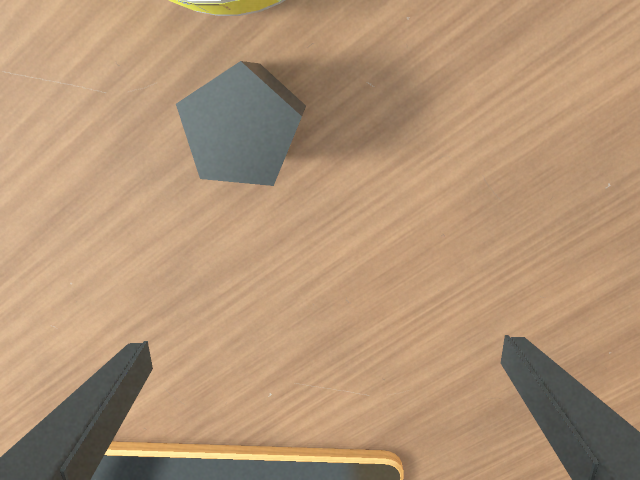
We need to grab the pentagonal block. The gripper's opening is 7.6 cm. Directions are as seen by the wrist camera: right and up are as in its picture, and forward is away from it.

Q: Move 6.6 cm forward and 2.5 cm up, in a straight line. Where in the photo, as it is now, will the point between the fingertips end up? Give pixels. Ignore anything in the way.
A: [323, 236]

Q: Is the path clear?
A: Yes
